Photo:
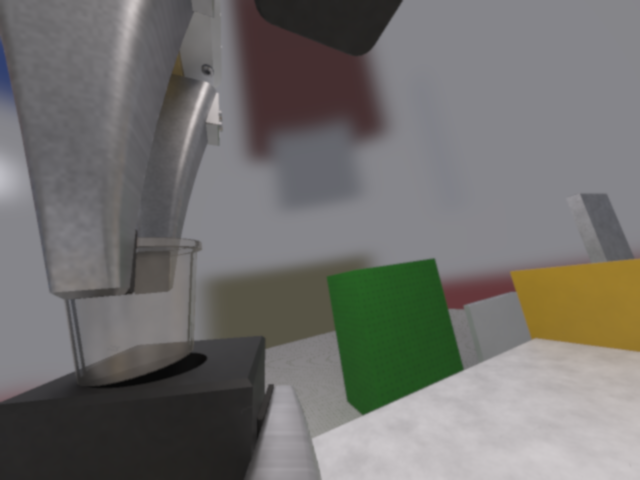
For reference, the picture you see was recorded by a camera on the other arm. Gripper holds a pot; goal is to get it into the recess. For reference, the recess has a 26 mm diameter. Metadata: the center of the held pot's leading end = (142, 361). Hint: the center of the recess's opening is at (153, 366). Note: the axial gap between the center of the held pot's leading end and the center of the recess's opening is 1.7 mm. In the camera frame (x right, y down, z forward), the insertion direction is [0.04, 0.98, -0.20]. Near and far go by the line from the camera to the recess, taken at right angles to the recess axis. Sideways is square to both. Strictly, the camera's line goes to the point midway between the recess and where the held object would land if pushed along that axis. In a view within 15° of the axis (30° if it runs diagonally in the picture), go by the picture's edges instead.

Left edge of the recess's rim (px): (85, 379)
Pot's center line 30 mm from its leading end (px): (137, 249)
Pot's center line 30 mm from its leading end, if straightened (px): (154, 249)
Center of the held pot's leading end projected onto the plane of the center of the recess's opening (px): (141, 368)
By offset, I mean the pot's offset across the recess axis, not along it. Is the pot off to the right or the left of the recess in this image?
The left
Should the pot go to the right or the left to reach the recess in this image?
The right
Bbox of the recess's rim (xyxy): [84, 352, 207, 388]
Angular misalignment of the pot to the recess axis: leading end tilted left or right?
Right
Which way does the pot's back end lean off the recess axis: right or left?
Left
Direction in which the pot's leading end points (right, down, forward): [0.13, 0.99, -0.10]
